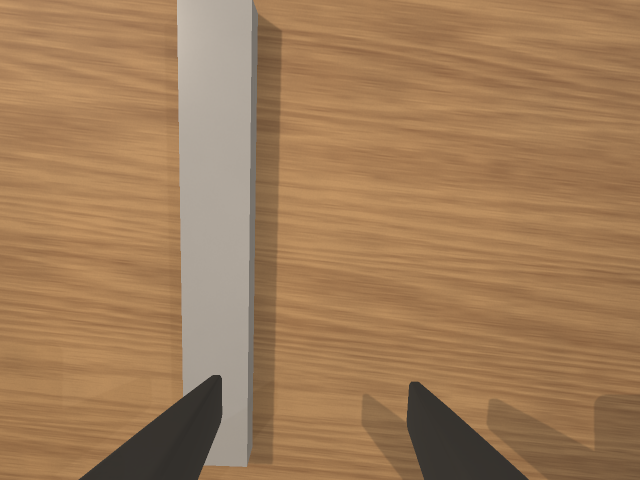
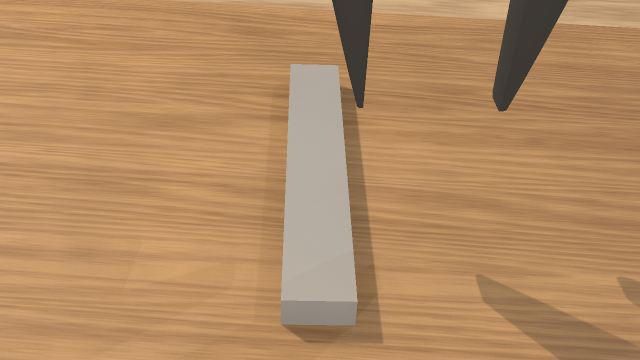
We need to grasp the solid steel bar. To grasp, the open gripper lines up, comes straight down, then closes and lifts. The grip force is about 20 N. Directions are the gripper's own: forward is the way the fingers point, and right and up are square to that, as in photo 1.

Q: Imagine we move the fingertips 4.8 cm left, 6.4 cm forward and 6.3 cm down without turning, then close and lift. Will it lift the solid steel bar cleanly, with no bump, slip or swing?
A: No.

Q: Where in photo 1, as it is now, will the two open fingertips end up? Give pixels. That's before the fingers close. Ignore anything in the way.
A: (163, 436) and (280, 440)
